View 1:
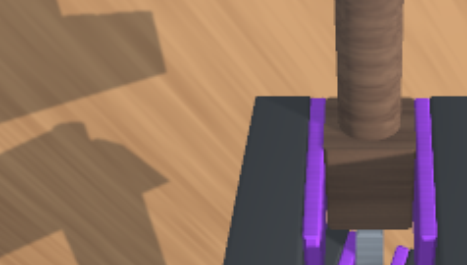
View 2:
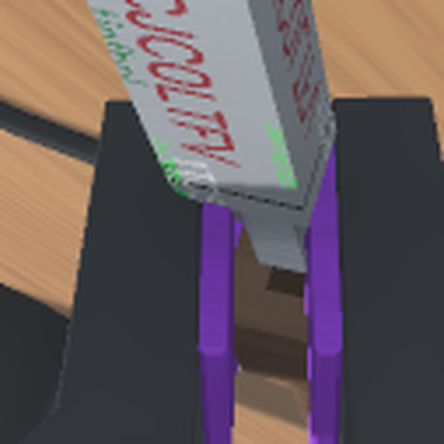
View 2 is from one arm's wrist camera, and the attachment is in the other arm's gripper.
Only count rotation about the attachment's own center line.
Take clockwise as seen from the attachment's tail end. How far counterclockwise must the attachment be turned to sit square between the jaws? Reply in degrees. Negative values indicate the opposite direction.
0

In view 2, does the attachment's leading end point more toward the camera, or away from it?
toward

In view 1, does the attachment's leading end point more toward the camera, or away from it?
away
